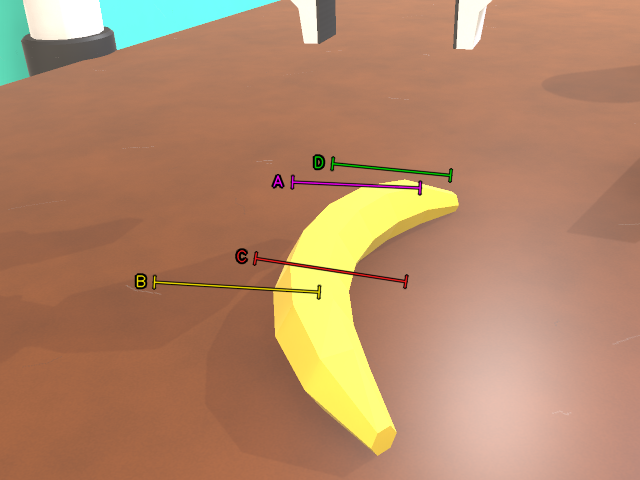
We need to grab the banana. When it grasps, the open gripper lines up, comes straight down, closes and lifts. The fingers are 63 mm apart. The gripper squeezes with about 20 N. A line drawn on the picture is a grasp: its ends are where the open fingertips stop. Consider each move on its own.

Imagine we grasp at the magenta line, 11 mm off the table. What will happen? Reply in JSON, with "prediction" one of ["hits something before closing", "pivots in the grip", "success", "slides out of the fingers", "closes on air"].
{"prediction": "hits something before closing"}

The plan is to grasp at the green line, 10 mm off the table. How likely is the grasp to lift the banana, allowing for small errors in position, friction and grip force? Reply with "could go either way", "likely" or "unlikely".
unlikely

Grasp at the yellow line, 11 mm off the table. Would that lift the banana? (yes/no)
no
